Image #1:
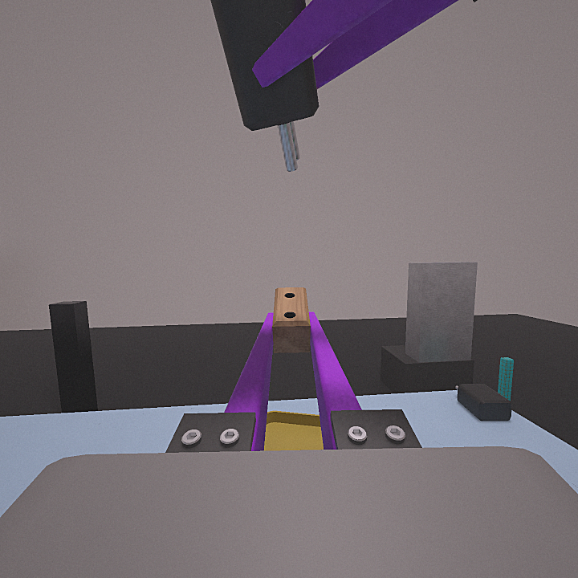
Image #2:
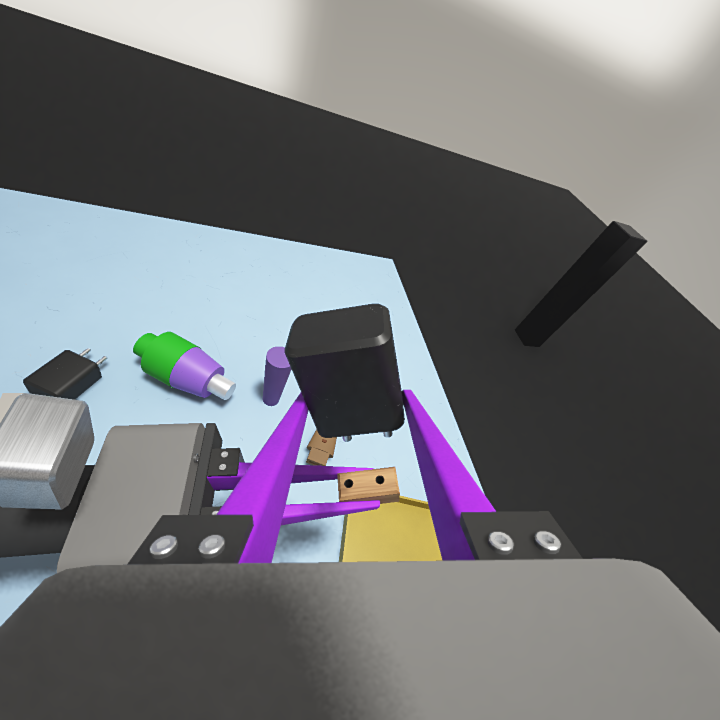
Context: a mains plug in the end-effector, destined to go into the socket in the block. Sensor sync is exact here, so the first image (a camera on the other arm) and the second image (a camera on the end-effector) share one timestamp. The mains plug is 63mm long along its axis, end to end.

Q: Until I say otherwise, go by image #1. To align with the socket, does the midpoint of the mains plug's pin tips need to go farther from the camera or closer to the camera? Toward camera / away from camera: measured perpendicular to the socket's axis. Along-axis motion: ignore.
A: closer

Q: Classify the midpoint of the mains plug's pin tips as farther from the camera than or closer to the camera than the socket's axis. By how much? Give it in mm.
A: 4.1 mm farther

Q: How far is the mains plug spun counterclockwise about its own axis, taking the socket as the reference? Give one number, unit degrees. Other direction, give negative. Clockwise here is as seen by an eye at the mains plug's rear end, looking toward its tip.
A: -5

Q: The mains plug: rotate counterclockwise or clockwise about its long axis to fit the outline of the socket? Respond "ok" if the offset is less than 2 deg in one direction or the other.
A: counterclockwise

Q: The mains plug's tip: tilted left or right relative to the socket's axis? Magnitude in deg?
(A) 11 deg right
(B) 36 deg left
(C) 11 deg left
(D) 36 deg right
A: A

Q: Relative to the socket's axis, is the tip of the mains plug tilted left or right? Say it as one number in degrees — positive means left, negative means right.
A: -11

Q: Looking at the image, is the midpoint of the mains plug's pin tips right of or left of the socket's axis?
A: right

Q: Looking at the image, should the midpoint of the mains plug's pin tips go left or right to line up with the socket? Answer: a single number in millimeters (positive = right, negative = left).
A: -2.8

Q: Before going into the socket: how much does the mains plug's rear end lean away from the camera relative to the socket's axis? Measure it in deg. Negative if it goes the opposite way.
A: -7

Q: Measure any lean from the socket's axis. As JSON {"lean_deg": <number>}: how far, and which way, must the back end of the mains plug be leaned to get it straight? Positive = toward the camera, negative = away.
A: {"lean_deg": -7}

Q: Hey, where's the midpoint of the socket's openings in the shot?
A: [289, 304]

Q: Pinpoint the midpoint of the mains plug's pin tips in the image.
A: [293, 164]

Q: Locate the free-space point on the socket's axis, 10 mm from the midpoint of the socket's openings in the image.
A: [289, 286]

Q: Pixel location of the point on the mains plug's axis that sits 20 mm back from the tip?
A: [282, 105]

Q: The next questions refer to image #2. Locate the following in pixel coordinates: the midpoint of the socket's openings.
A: [364, 481]

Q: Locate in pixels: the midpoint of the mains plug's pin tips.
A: [367, 436]

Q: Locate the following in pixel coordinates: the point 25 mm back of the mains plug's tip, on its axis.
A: [357, 399]

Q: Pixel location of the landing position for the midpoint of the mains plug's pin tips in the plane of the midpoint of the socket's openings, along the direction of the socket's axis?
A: [371, 485]

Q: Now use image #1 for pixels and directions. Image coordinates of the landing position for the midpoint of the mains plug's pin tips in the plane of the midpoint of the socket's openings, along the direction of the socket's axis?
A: [295, 300]
